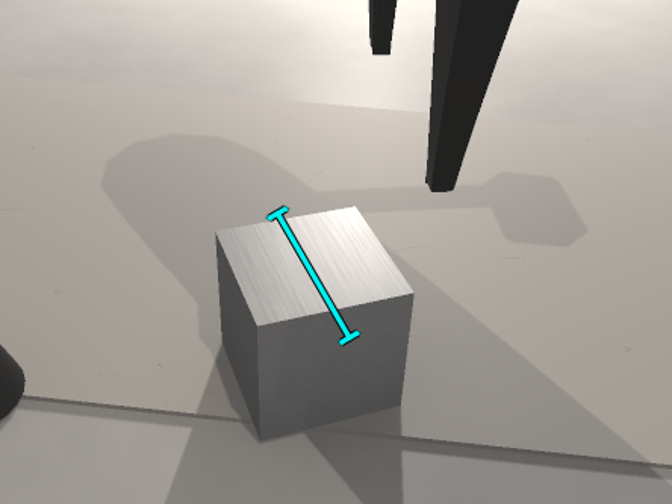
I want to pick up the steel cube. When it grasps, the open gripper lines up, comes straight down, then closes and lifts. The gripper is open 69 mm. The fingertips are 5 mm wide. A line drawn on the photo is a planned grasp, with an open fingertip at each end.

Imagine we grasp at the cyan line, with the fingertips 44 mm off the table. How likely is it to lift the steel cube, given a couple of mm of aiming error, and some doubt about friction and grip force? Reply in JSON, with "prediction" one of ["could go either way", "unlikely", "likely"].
{"prediction": "likely"}
